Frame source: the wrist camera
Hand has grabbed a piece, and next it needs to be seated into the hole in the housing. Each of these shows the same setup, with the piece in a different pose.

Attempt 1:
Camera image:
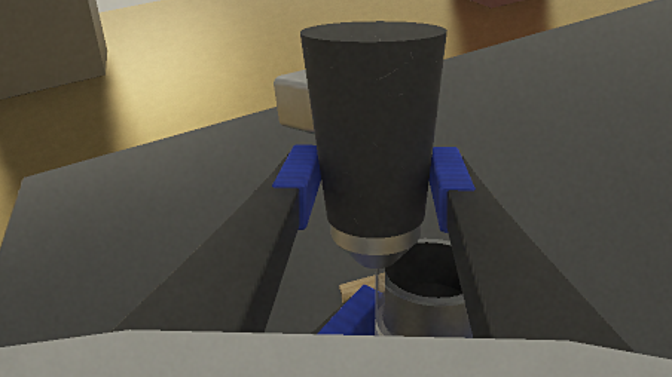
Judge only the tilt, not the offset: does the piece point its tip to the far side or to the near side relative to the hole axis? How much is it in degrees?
Near side, 1.5°
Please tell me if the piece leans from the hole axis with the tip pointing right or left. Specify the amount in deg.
Right, 0.9°
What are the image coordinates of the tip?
[376, 257]

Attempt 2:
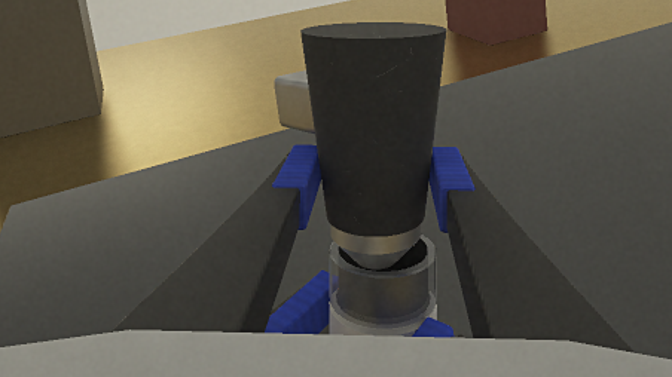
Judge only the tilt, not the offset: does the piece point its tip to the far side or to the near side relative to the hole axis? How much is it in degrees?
Far side, 0.7°
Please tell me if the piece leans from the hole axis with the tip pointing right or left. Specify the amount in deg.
Right, 0.5°
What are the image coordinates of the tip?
[376, 258]

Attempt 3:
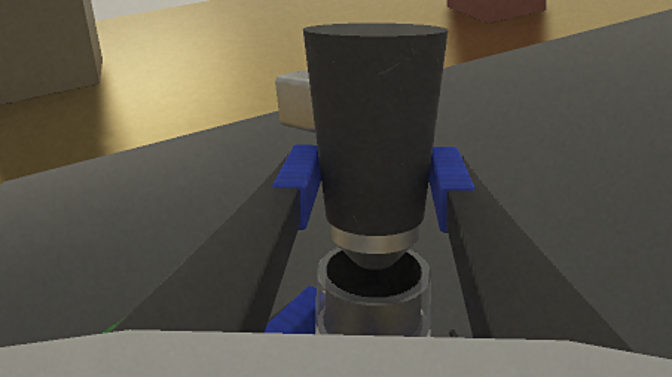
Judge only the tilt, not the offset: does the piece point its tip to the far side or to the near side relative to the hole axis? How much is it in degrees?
Near side, 2.9°
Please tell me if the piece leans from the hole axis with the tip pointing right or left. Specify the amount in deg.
Right, 1.0°
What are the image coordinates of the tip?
[374, 259]

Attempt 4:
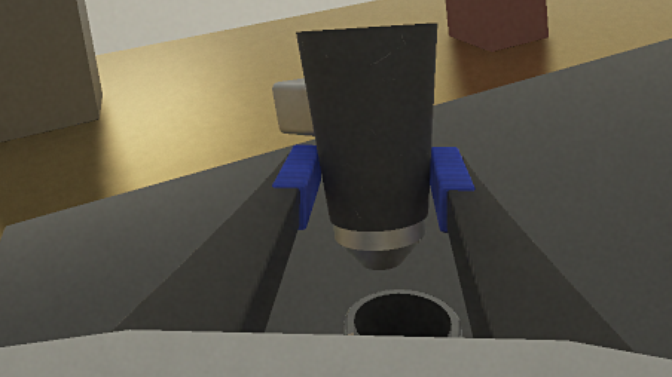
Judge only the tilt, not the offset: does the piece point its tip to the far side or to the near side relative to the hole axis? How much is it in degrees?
Near side, 4.9°
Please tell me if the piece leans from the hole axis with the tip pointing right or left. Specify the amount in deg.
Right, 4.1°
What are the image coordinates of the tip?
[381, 261]

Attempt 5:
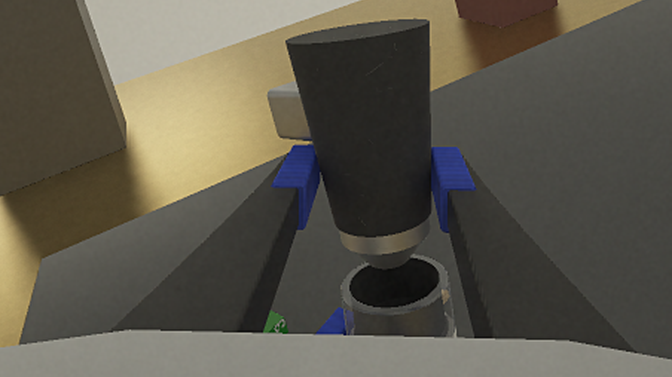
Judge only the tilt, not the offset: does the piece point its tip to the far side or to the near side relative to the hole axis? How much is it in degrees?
0.0°
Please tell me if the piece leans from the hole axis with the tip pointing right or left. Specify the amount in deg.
0.0°
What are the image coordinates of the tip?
[389, 258]

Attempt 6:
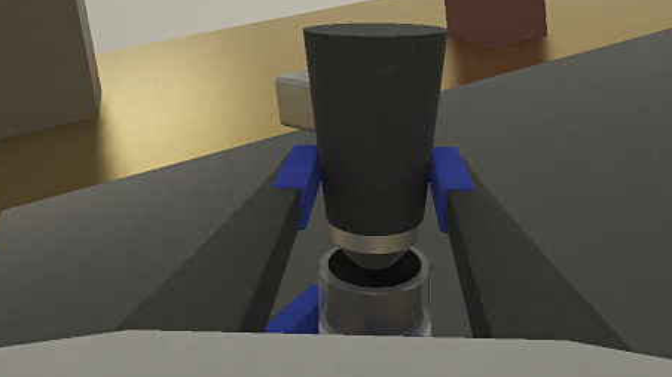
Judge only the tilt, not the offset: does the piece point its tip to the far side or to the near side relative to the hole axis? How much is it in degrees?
0.0°
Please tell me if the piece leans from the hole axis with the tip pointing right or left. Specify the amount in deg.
0.0°
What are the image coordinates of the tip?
[374, 259]

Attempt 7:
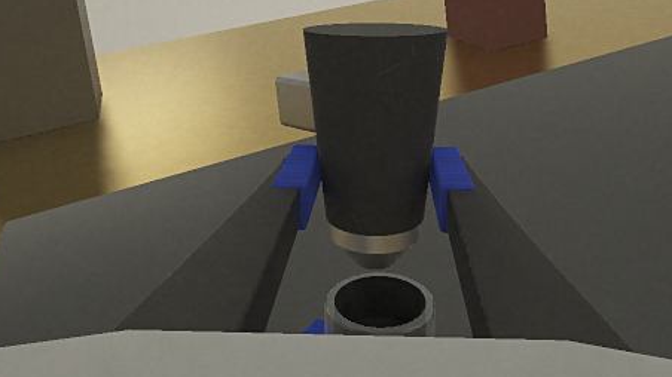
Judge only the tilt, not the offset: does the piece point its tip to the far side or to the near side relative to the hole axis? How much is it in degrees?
0.0°
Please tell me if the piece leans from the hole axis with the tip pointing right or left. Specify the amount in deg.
0.0°
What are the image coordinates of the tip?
[374, 259]

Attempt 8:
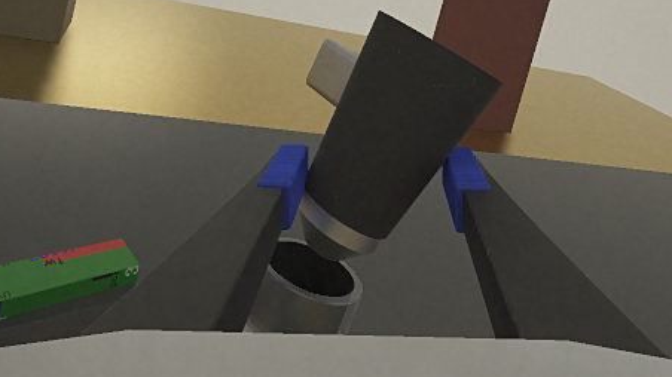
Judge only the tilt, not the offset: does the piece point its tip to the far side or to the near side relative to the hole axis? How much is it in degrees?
Near side, 1.4°
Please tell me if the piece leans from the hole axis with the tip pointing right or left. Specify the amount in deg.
Left, 9.3°
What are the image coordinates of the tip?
[322, 247]
